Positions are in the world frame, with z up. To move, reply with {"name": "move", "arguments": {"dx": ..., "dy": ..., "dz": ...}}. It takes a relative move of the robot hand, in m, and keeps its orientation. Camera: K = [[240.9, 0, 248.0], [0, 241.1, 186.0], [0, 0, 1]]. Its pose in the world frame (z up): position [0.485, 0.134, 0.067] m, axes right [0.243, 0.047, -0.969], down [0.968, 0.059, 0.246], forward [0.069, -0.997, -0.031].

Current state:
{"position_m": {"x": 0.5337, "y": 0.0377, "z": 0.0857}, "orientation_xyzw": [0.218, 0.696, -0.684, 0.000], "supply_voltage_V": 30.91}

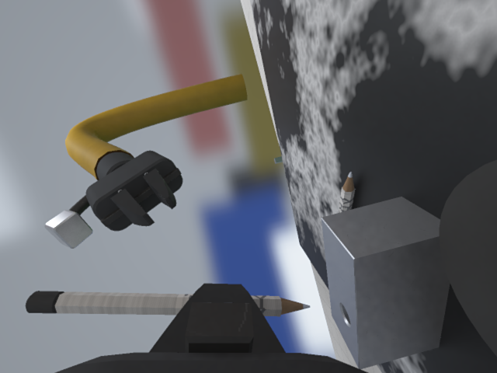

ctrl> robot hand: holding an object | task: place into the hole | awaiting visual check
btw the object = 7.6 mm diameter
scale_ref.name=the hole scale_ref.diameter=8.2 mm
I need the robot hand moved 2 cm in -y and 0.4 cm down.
{"name": "move", "arguments": {"dx": 0.0000, "dy": -0.0200, "dz": -0.0040}}

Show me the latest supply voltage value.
30.91 V
